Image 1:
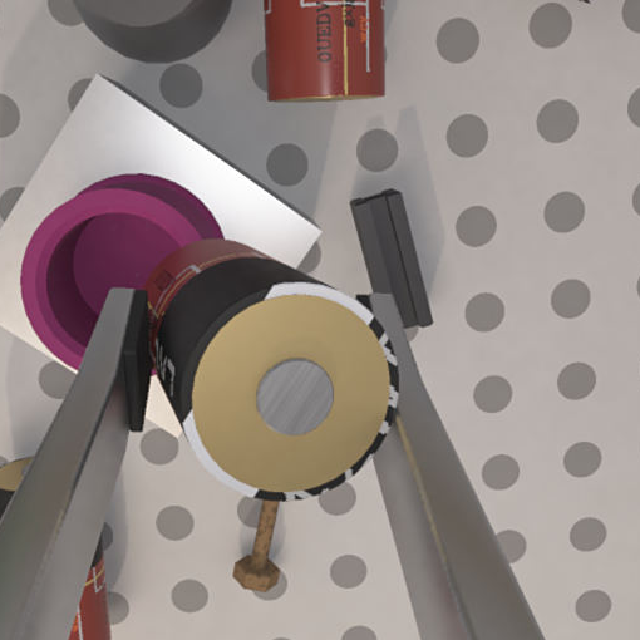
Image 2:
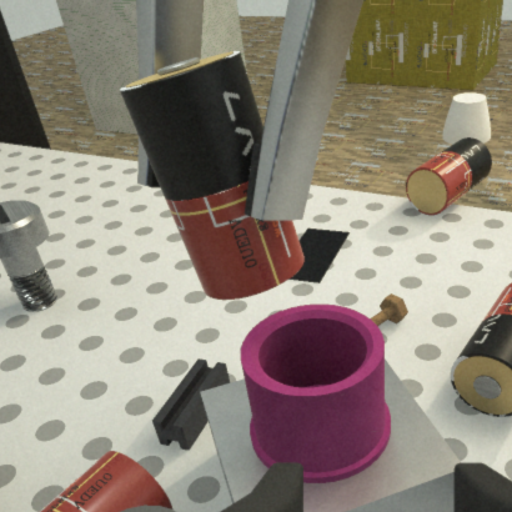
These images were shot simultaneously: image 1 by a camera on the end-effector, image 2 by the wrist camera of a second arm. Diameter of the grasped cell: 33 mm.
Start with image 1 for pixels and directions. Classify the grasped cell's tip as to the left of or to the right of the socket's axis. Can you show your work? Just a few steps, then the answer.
Tip at (215, 316), socket at (118, 287)
Gap along the axis ≈ 17.5 mm
Pushed straight in, it lands at (218, 301)
Its miss has a component of 99.7 px to the right
Scale that way ≈ 4.35 px/mm
Offset = 99.7 / 4.35 = 22.9 mm
Answer: Right

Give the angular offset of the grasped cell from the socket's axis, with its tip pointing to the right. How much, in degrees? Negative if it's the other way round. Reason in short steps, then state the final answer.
Tip at (215, 316)
50 mm back along its center line: (274, 376)
If it were straight, that would be at (200, 381)
The difference has a component of 74.0 px to the right
At about 6.43 px/mm, that's 74.0 / 6.43 = 11.5 mm
Its rear end leans asin(11.5 / 50) = 13° that way, so its tip points to the left
Answer: -13

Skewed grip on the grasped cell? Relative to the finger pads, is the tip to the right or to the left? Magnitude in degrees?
13 degrees left

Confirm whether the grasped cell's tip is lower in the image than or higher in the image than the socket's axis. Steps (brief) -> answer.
Tip at (215, 316), socket at (118, 287)
Gap along the axis ≈ 17.5 mm
Pushed straight in, it lands at (218, 301)
Its miss has a component of 14.0 px toward the bottom of the picture
Scale that way ≈ 4.28 px/mm
Offset = 14.0 / 4.28 = 3.3 mm
Answer: Lower
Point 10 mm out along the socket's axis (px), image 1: (111, 295)
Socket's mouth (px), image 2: (312, 345)
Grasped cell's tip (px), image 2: (254, 273)
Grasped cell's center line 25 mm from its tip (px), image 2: (226, 198)
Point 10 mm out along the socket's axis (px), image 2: (309, 319)
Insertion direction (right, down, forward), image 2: [0.07, 0.78, 0.62]
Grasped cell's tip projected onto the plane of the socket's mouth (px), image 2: (261, 318)

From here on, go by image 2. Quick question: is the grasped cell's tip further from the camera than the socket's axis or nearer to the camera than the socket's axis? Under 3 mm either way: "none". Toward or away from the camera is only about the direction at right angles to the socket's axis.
Further
